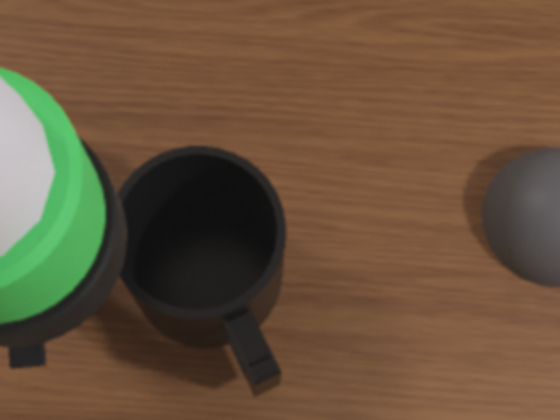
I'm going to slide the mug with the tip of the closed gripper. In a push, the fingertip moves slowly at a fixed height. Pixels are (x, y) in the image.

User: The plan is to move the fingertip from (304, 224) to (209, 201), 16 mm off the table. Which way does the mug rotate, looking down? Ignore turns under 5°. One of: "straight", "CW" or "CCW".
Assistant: CCW

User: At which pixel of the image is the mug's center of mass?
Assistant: (209, 269)
